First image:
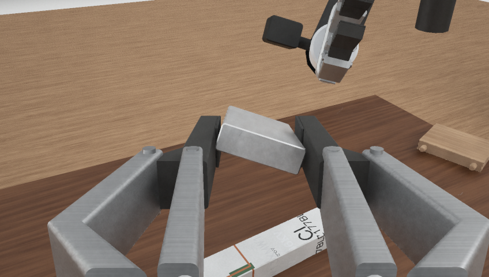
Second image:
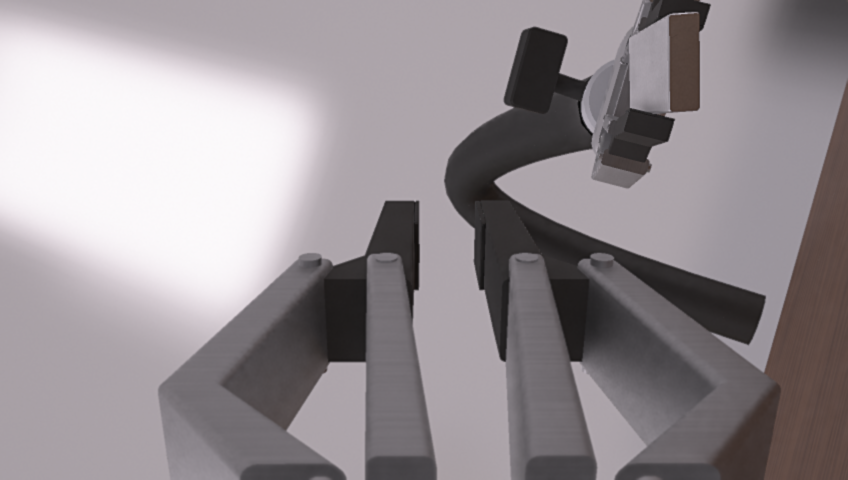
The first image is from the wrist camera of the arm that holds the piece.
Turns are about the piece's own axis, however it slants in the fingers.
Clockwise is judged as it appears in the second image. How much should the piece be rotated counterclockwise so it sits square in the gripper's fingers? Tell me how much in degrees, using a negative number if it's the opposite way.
-18.0

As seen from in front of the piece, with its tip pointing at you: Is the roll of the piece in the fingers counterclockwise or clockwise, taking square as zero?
Counterclockwise
